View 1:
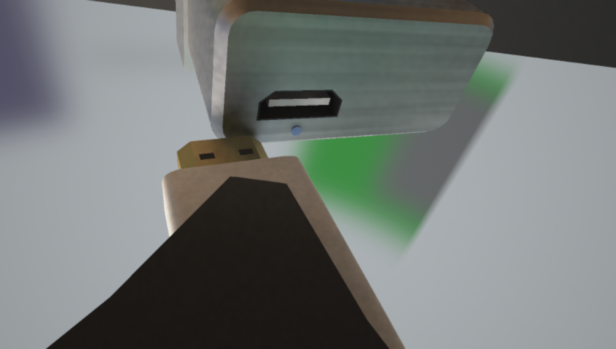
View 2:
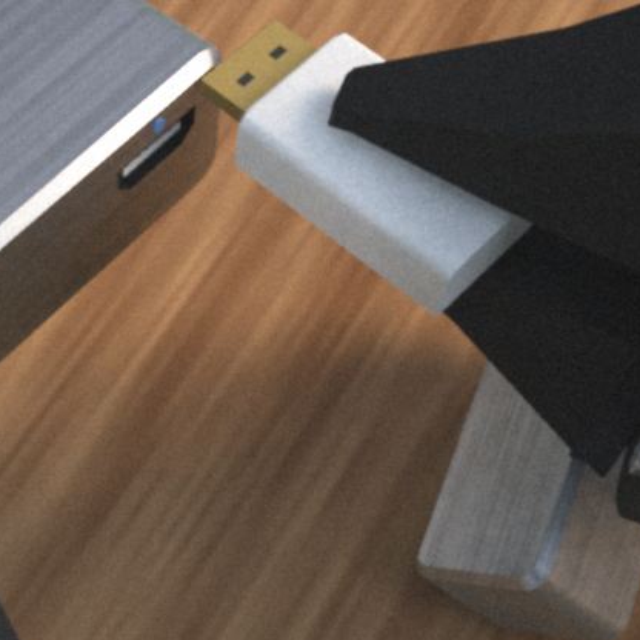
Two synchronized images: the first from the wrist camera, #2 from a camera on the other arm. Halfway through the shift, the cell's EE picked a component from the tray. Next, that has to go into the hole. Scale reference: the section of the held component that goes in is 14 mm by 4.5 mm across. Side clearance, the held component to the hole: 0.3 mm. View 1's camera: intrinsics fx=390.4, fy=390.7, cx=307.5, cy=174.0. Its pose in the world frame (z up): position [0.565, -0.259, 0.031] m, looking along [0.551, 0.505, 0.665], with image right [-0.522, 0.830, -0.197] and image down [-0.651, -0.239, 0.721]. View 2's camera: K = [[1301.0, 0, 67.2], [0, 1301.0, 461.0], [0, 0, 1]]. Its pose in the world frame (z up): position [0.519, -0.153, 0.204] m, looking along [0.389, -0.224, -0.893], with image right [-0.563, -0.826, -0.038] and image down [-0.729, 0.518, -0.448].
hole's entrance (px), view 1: (301, 104)
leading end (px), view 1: (220, 148)
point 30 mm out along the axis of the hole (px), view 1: (382, 246)
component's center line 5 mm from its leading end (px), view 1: (227, 167)
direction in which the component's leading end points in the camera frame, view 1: [-0.38, -0.67, 0.64]
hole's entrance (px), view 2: (156, 152)
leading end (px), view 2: (235, 60)
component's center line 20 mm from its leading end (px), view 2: (352, 145)
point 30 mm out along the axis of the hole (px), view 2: (334, 277)
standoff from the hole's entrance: 1.4 mm
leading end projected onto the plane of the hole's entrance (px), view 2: (227, 55)
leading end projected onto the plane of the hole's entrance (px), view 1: (218, 142)

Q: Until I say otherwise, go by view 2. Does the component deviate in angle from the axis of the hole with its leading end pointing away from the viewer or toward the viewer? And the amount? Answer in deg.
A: 1° away

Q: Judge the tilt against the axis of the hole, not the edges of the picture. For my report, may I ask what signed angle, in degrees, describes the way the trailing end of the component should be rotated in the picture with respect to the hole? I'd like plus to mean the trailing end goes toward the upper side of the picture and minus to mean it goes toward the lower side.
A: +2°

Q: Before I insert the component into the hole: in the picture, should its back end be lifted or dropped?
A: Lifted

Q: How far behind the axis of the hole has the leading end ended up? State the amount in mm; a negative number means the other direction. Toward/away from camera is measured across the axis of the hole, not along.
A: +2.1

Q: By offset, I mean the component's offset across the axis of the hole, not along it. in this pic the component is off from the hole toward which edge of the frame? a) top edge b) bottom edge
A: a

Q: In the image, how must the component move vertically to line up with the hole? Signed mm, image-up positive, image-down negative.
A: -15.3 mm

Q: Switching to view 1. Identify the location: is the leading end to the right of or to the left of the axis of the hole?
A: left

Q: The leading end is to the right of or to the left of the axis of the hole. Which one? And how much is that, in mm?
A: 15.5 mm left
